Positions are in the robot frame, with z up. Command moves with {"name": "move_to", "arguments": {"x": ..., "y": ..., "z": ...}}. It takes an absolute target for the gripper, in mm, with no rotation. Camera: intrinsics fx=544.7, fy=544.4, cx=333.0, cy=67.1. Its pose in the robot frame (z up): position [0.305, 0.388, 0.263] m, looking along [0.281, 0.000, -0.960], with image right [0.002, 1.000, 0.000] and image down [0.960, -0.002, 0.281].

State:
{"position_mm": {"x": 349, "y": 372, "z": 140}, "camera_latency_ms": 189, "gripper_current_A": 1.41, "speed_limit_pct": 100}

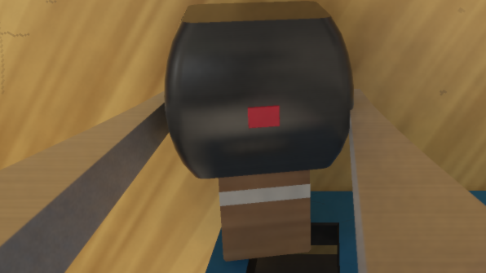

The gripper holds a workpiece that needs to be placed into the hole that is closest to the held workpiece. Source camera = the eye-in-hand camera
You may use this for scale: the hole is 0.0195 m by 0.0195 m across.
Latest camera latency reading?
189 ms

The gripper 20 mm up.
{"name": "move_to", "arguments": {"x": 349, "y": 372, "z": 160}}

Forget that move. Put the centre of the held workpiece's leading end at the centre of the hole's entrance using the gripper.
{"name": "move_to", "arguments": {"x": 350, "y": 380, "z": 143}}
